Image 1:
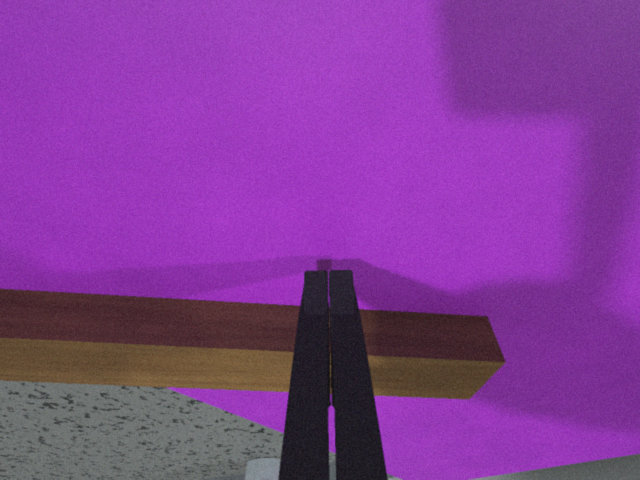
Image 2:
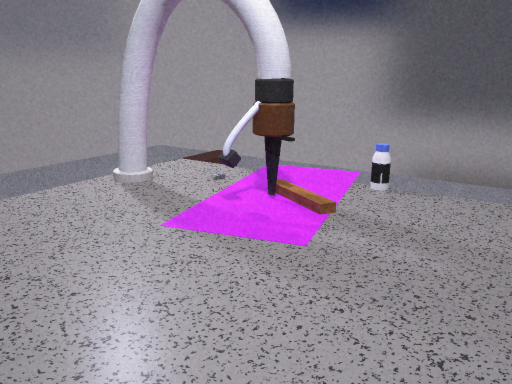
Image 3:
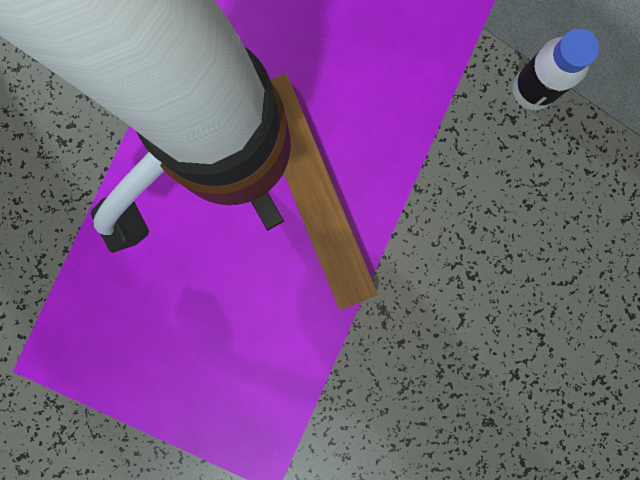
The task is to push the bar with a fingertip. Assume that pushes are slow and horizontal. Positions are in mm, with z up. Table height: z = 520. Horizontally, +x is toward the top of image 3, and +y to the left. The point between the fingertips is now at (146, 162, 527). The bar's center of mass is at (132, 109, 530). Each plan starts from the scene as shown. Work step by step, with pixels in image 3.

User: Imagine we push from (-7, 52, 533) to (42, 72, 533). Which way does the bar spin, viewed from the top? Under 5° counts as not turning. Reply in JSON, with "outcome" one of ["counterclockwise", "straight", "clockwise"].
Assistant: Center of mass: (312, 192)
Path: (380, 356) to (356, 297)
The line of the push goes through the center of mass.
That leaves almost no lever to turn it.
Answer: {"outcome": "straight"}

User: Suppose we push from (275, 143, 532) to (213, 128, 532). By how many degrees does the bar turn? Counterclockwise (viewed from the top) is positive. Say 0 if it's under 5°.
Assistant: Center of mass: (312, 192)
Path: (273, 27) to (290, 98)
Looking along the push, its line passes 1 mm right of the center of mass.
That leaves almost no lever to turn it.
Answer: 0
